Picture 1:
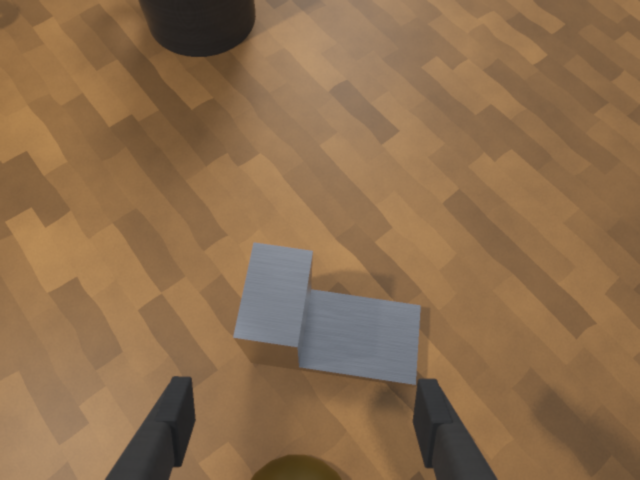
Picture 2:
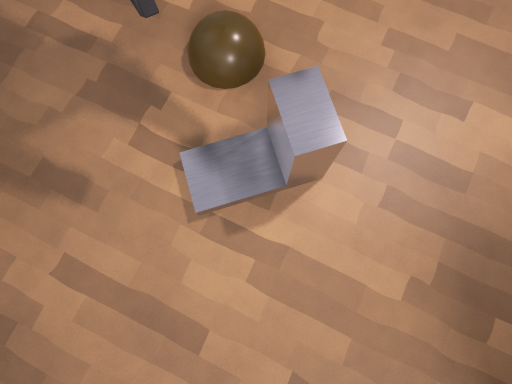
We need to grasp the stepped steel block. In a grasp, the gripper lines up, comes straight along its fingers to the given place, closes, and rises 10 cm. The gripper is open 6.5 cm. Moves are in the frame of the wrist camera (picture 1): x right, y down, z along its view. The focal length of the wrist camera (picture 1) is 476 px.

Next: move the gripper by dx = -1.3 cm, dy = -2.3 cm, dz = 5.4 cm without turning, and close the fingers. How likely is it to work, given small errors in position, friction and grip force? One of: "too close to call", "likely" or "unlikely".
too close to call
